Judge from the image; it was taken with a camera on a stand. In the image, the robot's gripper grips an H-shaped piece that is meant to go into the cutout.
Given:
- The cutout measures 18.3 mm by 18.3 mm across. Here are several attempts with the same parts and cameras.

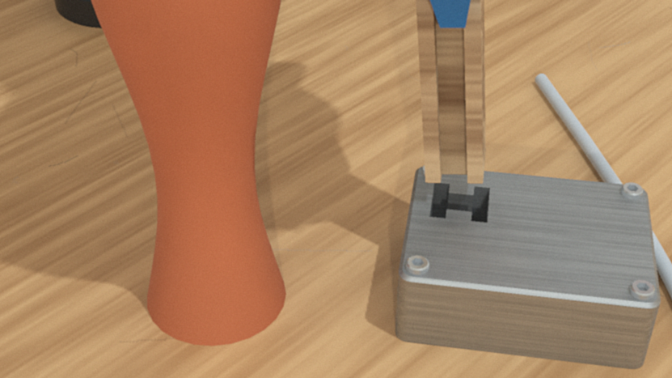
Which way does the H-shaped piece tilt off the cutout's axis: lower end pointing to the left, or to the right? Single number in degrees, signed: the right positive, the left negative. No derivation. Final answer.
+6
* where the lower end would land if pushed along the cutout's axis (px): (453, 193)

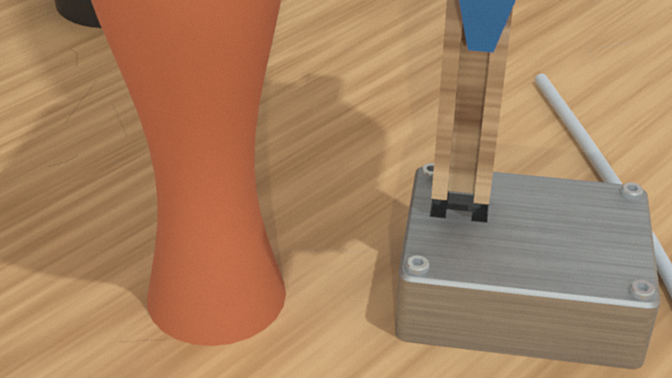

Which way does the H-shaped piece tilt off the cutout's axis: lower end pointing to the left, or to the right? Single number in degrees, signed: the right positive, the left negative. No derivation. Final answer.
0
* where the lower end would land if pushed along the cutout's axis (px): (460, 202)

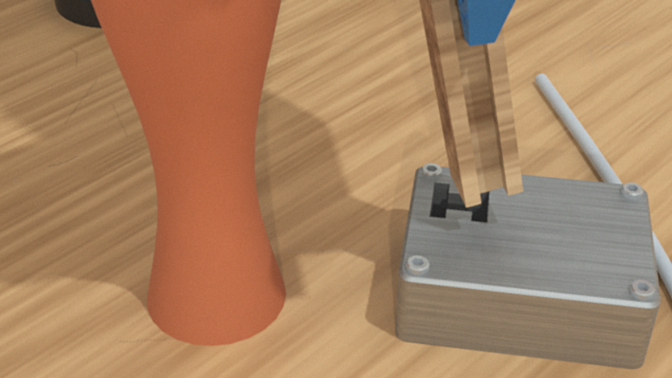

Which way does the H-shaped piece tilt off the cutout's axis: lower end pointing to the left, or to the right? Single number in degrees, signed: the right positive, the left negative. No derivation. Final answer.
+12
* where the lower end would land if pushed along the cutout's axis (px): (482, 217)

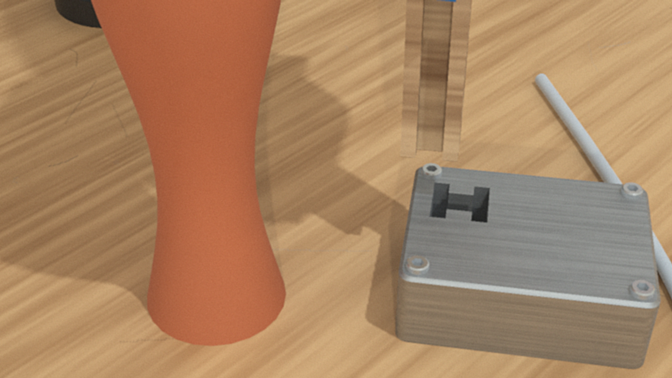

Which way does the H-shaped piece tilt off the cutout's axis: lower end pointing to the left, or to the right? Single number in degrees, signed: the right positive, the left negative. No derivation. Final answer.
+1
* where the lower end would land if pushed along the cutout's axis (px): (428, 186)

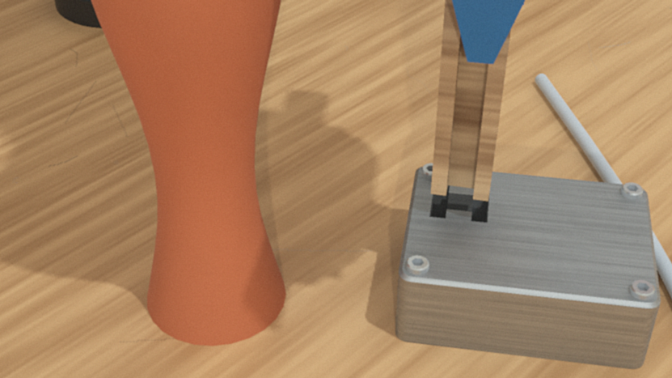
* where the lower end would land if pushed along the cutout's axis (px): (460, 202)
